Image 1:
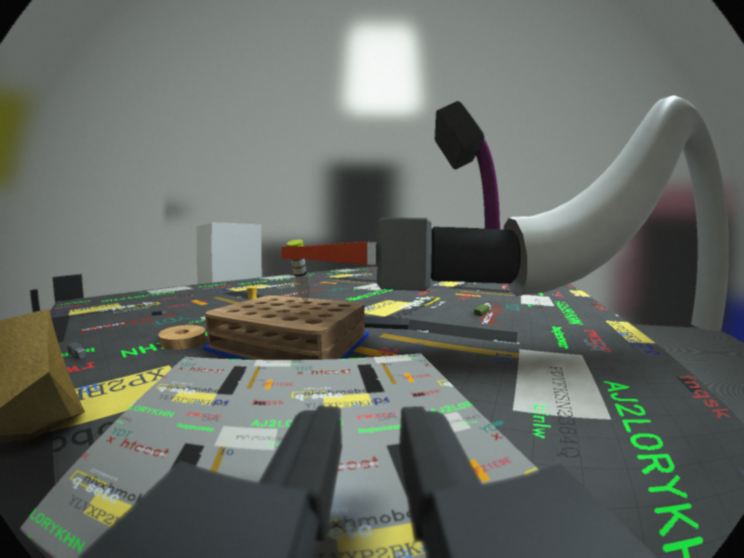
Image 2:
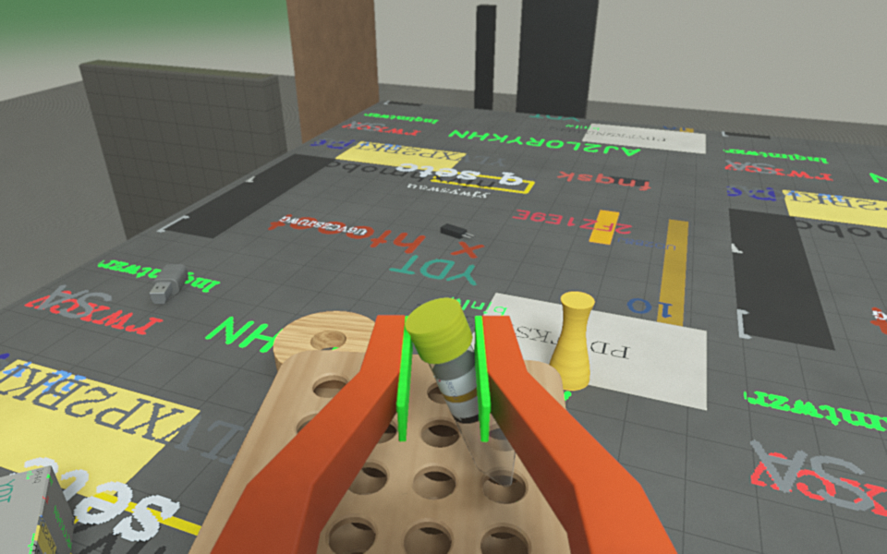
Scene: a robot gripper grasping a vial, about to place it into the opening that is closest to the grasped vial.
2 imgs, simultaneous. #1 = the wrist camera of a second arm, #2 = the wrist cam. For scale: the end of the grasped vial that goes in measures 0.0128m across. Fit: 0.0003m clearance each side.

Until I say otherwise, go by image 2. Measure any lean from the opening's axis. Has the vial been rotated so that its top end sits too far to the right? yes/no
no

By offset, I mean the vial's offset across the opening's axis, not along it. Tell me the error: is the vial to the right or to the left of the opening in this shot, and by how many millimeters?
To the right, 0.8 millimeters

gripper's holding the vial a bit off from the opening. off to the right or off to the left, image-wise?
to the right
